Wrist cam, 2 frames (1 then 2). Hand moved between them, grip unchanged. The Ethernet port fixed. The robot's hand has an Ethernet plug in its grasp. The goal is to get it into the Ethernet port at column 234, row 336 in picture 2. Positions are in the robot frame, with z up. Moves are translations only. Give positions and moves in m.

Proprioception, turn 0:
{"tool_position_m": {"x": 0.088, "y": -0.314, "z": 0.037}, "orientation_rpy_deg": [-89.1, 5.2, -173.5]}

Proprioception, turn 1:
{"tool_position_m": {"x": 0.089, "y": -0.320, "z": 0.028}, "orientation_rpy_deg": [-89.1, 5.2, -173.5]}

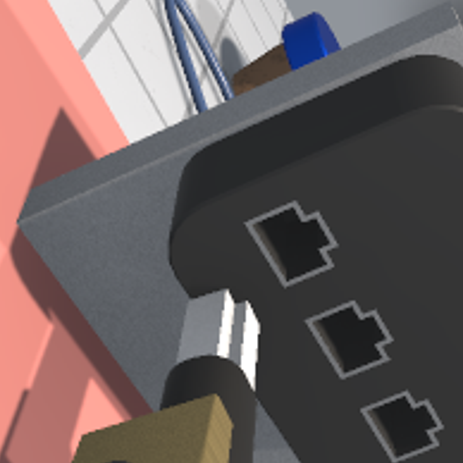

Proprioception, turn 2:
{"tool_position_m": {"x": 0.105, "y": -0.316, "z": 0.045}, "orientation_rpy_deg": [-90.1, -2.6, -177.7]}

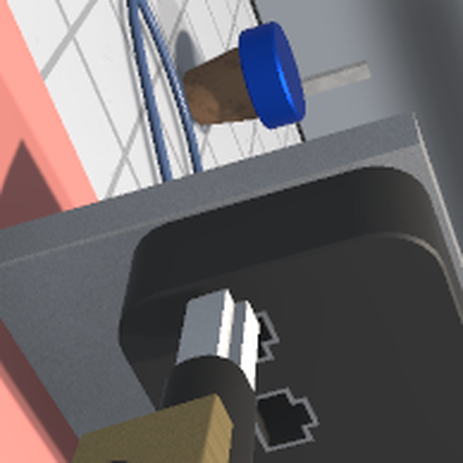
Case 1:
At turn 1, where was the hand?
{"x": 0.089, "y": -0.320, "z": 0.028}
